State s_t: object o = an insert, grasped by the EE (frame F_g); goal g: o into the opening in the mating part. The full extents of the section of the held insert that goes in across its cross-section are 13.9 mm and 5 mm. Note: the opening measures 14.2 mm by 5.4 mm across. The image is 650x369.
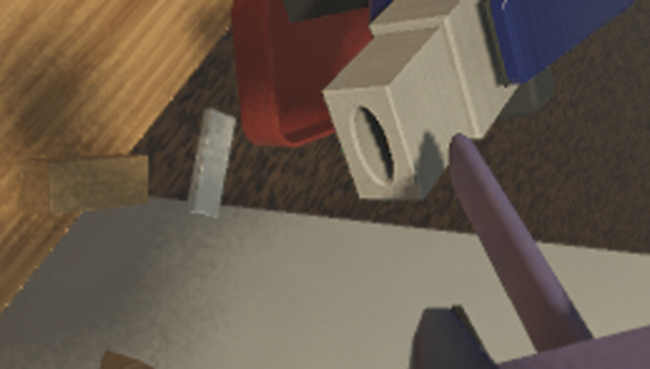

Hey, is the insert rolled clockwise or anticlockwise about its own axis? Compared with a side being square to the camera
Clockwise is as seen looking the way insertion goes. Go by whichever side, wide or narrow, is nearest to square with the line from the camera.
clockwise
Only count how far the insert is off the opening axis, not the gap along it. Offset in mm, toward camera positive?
8.4 mm
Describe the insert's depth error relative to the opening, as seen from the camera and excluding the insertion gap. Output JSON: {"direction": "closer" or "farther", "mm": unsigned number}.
{"direction": "closer", "mm": 8.4}
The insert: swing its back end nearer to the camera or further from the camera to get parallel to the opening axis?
further
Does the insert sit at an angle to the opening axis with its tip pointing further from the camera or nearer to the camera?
further
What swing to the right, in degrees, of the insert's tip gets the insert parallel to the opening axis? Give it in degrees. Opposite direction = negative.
21
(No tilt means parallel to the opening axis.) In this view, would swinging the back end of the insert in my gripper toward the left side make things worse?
No
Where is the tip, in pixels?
(467, 174)
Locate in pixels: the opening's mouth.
(372, 146)
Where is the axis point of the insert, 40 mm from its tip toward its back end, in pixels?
(548, 318)
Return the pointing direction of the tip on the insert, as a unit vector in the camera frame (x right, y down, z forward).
[0.04, -0.41, 0.91]
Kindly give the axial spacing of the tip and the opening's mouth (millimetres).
2.0 mm
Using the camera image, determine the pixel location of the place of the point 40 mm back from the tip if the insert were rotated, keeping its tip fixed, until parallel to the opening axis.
(348, 351)
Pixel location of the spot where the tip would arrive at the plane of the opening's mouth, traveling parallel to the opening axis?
(472, 167)
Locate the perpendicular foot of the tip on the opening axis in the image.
(366, 153)
